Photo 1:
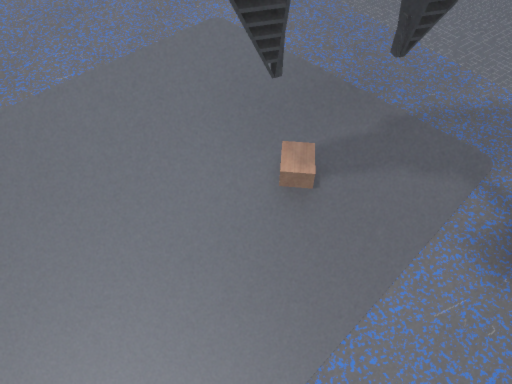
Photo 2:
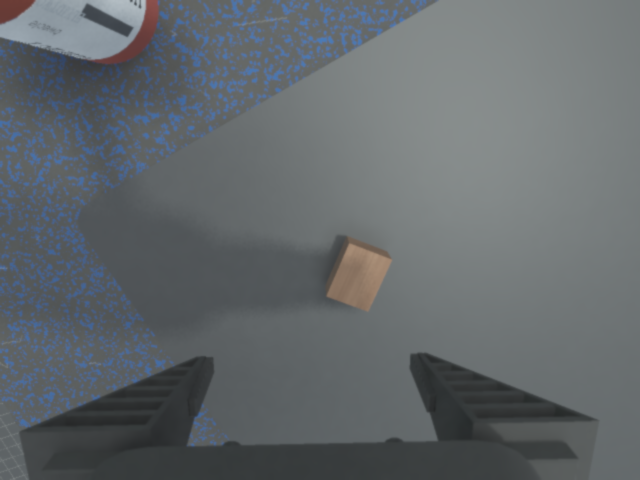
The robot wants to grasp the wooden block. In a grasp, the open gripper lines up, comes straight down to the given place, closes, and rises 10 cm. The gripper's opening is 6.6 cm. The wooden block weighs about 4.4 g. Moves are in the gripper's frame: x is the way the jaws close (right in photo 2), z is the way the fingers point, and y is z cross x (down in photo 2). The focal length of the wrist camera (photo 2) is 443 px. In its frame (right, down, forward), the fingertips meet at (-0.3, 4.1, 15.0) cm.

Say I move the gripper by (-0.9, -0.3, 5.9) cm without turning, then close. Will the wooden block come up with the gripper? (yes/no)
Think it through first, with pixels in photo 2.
Open fingertips: (219, 290) and (362, 288)
Their height above the table: 0.9 cm
Way in: a finger hits the wooden block at (367, 286).
Answer: no

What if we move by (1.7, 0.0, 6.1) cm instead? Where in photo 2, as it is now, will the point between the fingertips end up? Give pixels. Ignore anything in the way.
(346, 293)

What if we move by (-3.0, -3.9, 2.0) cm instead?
(225, 236)
